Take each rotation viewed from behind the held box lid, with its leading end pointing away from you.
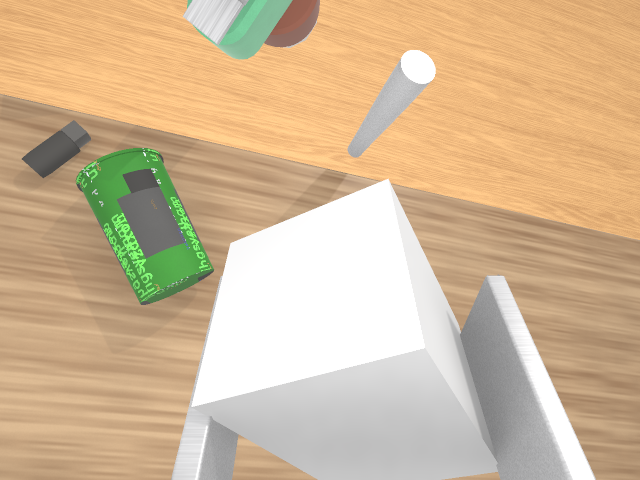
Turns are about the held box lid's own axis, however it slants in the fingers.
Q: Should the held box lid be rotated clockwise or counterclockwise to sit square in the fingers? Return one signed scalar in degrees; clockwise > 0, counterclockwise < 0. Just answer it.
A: 28
